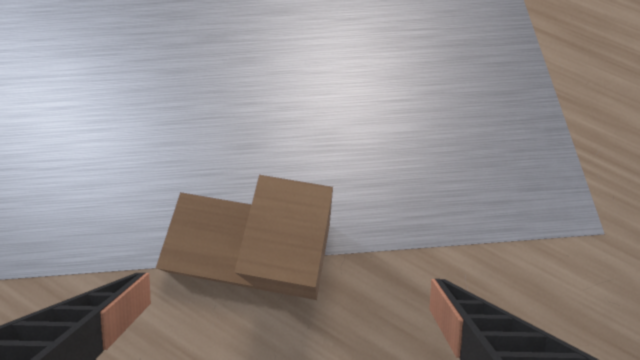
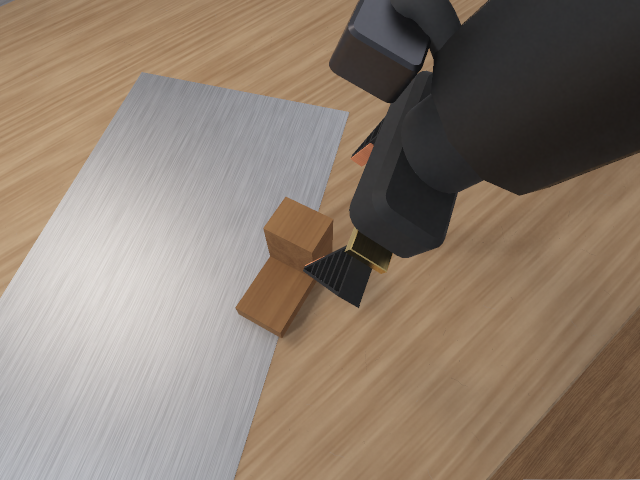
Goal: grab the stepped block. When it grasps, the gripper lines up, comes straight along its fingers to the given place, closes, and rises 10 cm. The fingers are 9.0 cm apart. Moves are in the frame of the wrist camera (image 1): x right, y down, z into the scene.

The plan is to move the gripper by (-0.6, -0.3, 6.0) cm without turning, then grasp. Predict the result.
It's held firmly, and lifts cleanly.

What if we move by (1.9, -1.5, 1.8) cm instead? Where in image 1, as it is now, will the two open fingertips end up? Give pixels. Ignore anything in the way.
(222, 234) and (467, 239)

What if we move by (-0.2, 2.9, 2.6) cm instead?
(174, 344) and (405, 349)

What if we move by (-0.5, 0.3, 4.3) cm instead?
(182, 267) and (391, 271)
